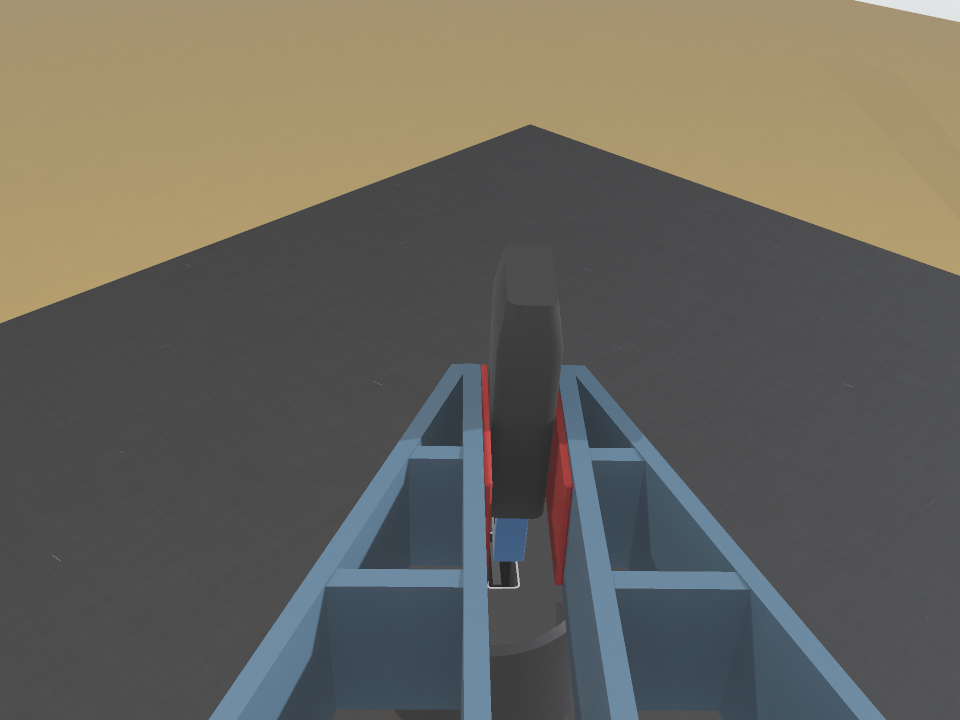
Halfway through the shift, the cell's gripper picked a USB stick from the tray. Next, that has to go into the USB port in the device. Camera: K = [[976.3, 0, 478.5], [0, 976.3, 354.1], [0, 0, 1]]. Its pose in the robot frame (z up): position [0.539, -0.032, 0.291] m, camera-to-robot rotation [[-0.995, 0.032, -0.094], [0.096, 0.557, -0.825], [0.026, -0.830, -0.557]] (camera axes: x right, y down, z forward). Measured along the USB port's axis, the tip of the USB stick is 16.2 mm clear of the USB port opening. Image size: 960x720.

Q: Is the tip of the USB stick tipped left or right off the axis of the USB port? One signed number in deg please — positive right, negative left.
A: -1.3
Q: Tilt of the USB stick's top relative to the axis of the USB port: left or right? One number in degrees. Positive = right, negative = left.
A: +1.3
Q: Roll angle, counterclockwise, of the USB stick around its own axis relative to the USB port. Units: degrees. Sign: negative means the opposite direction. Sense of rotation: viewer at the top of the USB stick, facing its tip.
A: -2.1
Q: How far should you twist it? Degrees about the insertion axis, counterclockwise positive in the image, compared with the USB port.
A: +2.1
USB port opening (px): (500, 559)
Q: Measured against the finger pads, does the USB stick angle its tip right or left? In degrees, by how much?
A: 1.0 deg left
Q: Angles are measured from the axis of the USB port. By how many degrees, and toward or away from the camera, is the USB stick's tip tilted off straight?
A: 3.9 degrees, away from the camera.
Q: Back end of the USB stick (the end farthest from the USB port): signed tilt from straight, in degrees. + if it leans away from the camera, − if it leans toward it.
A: -3.9°
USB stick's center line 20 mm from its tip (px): (516, 433)
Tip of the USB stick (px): (507, 531)
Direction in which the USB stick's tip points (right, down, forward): [-0.04, 0.79, 0.61]
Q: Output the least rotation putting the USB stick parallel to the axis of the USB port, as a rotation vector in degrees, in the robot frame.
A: [4, 1, 0]
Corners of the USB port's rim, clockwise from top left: (484, 533), (512, 533), (518, 586), (488, 587)
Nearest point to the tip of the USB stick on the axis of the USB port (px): (504, 486)
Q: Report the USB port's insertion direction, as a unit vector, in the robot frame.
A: [0.00, 0.00, -1.00]
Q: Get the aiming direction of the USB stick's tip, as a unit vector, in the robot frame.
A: [0.01, -0.07, -1.00]
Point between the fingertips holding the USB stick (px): (515, 412)
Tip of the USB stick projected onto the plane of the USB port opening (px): (502, 605)
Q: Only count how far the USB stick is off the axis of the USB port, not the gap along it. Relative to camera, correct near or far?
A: Far
